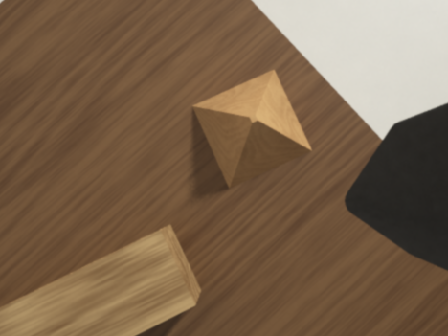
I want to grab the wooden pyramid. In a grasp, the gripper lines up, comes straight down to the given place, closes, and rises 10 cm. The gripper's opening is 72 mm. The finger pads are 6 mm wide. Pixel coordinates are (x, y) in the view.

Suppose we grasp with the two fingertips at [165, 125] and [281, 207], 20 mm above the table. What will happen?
The fingers miss it, and close on air.
